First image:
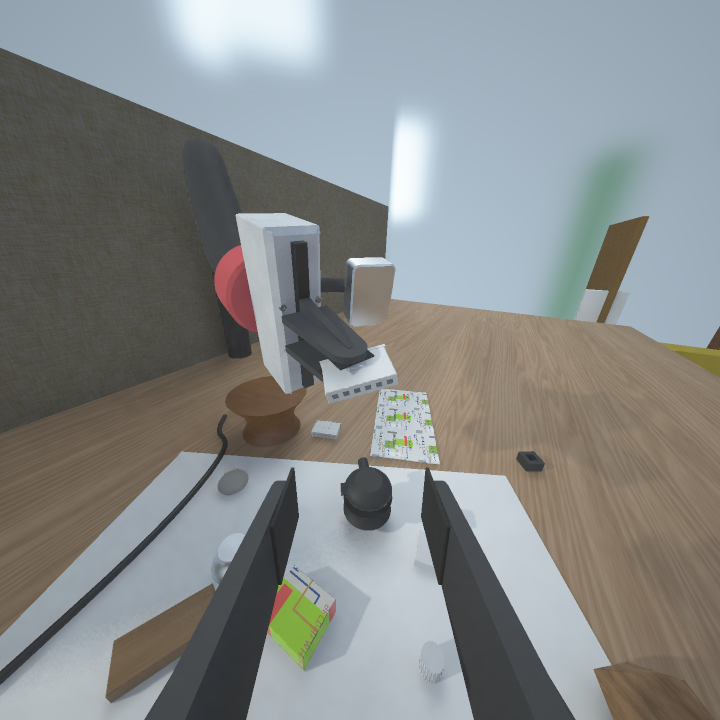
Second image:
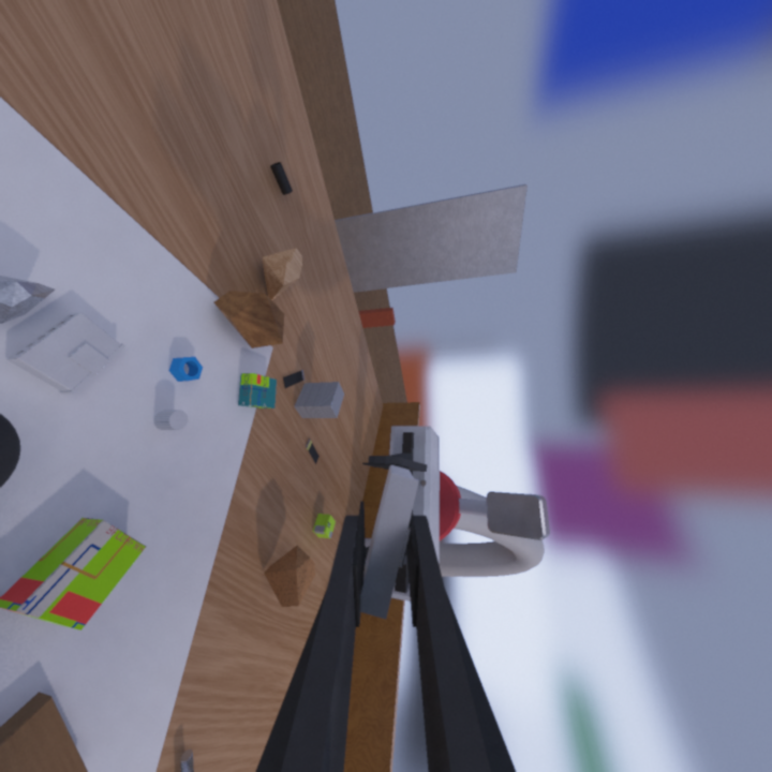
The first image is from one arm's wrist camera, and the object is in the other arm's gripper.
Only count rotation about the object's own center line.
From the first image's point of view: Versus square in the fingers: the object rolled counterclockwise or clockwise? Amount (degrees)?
counterclockwise, 15°
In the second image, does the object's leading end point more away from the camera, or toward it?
away
